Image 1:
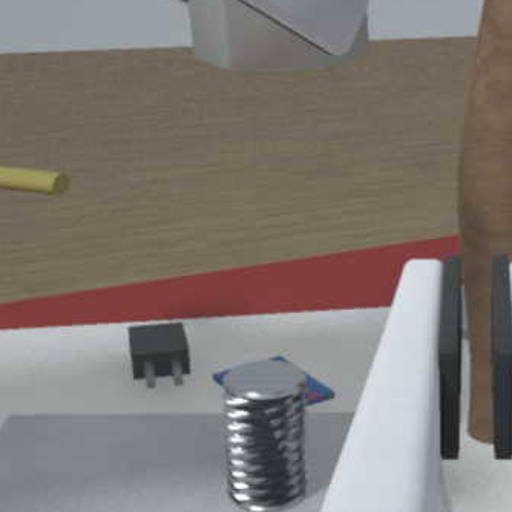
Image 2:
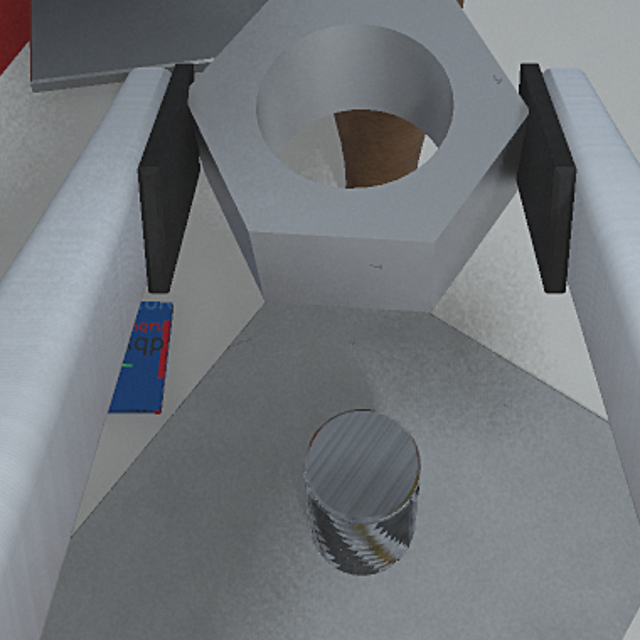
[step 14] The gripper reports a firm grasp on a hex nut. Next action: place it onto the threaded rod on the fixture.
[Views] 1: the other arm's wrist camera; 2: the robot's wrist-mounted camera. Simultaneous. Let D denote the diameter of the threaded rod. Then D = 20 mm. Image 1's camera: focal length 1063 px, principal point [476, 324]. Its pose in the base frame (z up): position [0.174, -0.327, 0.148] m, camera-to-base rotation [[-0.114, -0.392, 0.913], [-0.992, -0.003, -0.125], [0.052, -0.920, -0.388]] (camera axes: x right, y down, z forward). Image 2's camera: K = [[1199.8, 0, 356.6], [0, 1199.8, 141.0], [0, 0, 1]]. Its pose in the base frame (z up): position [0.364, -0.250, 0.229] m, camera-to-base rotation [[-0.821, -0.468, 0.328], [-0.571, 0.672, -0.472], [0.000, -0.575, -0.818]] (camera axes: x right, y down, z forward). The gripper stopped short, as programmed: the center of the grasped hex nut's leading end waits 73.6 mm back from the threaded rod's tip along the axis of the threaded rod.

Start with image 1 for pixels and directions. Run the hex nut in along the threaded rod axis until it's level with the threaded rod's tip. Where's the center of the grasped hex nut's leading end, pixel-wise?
[288, 368]

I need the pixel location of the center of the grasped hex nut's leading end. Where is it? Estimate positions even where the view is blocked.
[282, 57]

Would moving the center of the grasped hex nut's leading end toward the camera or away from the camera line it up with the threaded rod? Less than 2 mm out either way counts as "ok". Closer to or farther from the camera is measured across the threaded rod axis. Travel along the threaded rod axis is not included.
Toward

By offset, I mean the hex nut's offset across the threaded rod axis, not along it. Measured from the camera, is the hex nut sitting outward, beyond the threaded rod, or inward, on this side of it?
Outward

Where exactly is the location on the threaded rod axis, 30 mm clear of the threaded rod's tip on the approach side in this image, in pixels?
[261, 256]

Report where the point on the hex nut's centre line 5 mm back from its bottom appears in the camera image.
[280, 33]

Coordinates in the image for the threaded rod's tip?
[264, 376]

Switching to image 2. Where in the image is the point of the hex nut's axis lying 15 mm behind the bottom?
[355, 113]

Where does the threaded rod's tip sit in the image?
[362, 462]

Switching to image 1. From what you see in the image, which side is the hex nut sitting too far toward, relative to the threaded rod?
The right

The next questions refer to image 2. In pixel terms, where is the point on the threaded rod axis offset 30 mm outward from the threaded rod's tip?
[363, 388]

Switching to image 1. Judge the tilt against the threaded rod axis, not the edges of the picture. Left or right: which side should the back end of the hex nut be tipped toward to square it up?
Right

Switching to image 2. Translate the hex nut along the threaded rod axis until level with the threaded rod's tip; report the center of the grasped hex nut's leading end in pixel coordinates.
[358, 422]

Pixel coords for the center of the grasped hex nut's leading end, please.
[359, 183]

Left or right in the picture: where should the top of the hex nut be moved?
Right

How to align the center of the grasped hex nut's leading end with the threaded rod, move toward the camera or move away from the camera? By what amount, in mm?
Toward, 7.0 mm

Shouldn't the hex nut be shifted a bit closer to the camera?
Yes
